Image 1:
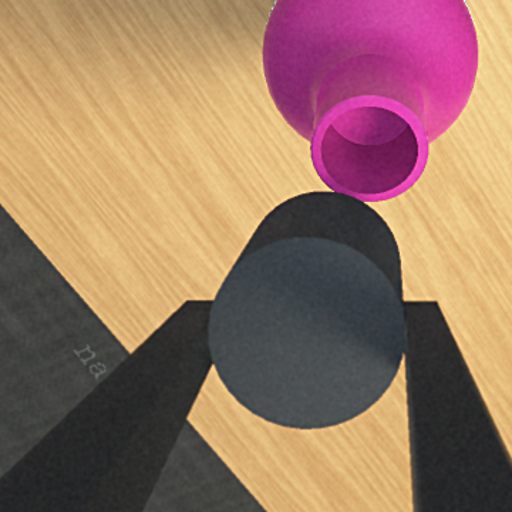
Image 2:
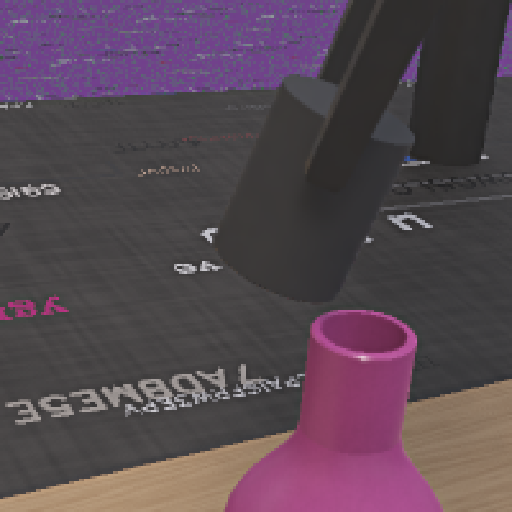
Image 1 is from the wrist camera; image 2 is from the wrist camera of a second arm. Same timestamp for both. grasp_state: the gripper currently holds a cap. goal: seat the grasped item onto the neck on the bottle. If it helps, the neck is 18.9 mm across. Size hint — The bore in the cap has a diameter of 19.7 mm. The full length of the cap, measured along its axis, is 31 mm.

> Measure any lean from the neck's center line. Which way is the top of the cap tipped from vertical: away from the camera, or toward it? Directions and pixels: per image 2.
away
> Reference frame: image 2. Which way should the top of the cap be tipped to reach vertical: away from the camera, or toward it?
toward
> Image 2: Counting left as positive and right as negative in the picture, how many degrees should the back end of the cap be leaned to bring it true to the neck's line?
17.7°
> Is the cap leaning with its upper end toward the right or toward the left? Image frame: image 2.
Its upper end is leaning toward the right.
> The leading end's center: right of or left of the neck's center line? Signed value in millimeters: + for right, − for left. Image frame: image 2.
-16.9
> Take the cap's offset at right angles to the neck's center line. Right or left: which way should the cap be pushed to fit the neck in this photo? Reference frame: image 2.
It should be pushed to the right.
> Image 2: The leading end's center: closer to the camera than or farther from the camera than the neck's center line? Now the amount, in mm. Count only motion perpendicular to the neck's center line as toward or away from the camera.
Farther, 5.9 mm
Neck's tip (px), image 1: (369, 151)
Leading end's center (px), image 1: (323, 266)
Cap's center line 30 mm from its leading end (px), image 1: (307, 330)
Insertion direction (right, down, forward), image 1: [-0.01, -0.39, 0.92]
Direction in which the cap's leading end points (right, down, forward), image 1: [0.00, -0.09, 1.00]
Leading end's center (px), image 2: (275, 265)
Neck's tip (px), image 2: (364, 332)
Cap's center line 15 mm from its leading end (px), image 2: (310, 192)
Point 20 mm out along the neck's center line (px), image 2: (378, 227)
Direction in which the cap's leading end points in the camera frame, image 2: [-0.41, 0.82, 0.39]
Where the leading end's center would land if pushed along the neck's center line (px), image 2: (271, 306)
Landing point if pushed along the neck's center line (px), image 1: (326, 240)
